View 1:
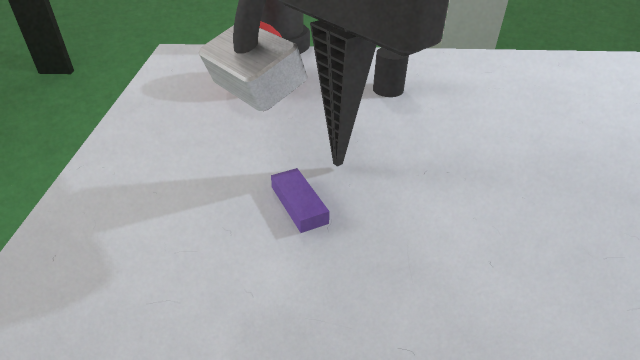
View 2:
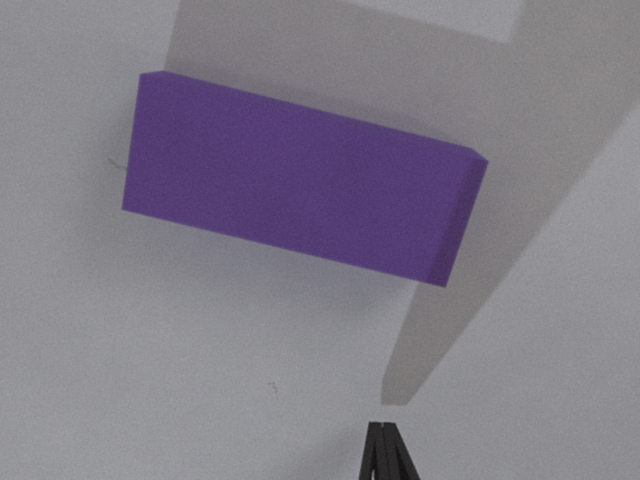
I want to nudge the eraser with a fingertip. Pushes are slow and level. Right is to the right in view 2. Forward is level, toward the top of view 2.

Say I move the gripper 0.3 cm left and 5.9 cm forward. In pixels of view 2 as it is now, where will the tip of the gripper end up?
(374, 145)

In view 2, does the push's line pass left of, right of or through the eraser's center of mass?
Right of it

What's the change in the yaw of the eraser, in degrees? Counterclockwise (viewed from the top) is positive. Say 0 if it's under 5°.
38

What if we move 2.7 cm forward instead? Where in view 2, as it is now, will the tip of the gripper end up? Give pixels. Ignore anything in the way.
(386, 316)

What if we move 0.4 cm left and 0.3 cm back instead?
(360, 448)
